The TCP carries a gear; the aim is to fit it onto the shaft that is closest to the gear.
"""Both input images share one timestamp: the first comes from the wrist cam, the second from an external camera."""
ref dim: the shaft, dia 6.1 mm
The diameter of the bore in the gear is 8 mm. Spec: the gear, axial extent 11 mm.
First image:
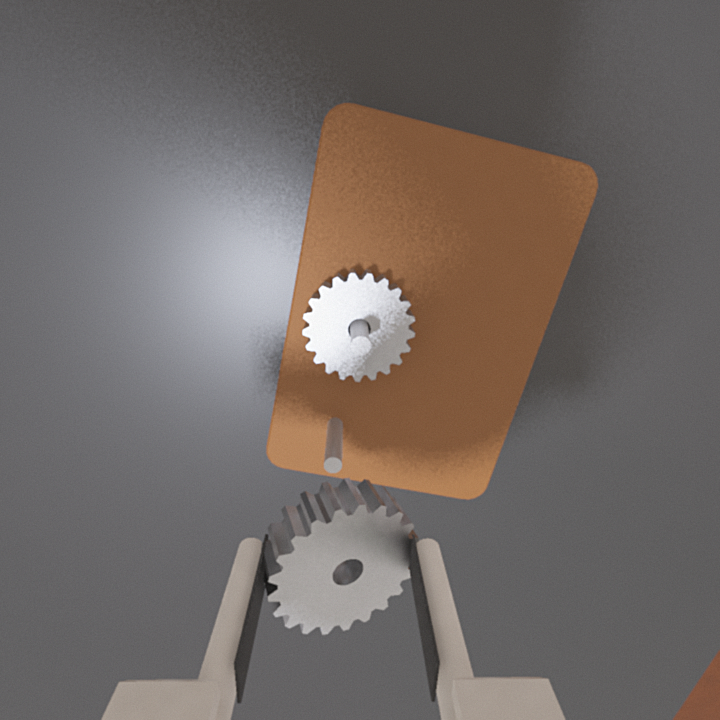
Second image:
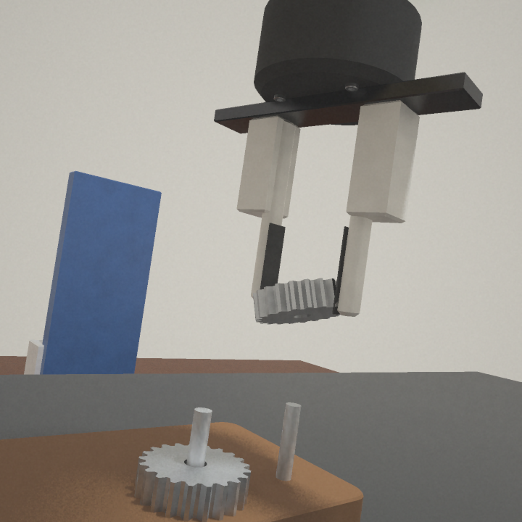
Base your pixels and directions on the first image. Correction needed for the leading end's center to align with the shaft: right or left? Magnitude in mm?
1.4 mm left
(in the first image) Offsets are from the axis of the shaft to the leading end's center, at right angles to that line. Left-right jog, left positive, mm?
1.4 mm
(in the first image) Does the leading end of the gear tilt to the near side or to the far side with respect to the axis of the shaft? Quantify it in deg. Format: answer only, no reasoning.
1° to the near side
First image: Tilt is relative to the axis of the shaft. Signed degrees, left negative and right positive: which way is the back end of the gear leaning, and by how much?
+19°
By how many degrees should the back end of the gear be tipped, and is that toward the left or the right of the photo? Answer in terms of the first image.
19°, toward the left.
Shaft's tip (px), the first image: (332, 465)
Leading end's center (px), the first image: (334, 541)
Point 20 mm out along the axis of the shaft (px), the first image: (330, 503)
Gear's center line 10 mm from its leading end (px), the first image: (347, 570)
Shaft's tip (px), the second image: (293, 404)
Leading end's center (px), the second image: (303, 316)
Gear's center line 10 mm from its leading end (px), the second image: (299, 291)
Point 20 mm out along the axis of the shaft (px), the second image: (300, 354)
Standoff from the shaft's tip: 35.1 mm
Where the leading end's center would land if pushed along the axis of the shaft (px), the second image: (290, 403)
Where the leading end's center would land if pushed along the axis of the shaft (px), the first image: (337, 465)
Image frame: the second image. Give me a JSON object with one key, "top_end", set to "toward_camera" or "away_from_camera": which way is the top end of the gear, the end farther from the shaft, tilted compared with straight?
{"top_end": "away_from_camera"}
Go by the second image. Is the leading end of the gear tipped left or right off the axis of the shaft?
Right
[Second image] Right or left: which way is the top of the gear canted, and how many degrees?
Left, 15 degrees
